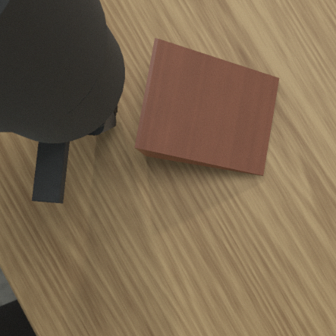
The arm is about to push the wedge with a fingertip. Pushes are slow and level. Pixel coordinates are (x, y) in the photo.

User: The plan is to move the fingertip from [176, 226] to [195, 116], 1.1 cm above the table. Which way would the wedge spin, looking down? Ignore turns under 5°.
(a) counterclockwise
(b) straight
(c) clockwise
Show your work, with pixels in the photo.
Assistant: In the photo, it goes mostly up.
The center of mass is at [194, 110].
The push's line passes through the center of mass.
Pushing up, through the center of mass, slides it with almost no turn.
Answer: b
